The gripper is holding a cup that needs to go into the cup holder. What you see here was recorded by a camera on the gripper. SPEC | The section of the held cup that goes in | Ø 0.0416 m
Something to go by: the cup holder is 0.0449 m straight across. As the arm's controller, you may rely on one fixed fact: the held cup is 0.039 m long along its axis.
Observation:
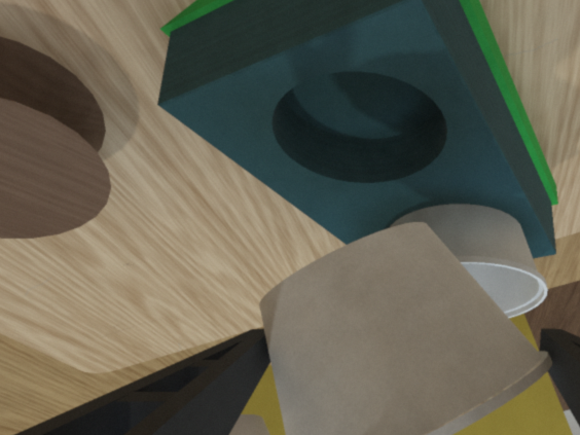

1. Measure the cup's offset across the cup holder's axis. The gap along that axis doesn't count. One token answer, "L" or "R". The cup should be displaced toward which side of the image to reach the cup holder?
R

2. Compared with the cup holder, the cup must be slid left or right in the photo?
Right

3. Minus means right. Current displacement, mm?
2.5 mm

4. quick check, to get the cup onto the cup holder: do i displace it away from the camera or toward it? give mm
away from the camera, 5.1 mm

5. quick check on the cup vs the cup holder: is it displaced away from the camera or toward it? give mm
toward the camera, 5.1 mm

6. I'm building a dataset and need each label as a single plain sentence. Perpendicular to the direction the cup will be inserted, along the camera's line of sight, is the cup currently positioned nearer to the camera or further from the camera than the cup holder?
It is positioned nearer to the camera.

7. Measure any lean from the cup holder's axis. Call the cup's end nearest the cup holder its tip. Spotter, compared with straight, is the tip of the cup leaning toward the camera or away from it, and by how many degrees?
Toward the camera, 12°

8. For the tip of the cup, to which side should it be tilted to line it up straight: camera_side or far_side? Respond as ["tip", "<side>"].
["tip", "far_side"]

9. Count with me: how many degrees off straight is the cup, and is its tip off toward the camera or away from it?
12 degrees, toward the camera.

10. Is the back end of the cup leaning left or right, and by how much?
Right, 28°

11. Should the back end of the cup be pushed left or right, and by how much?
Left, 28°

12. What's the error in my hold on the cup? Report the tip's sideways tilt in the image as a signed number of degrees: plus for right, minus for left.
-28°
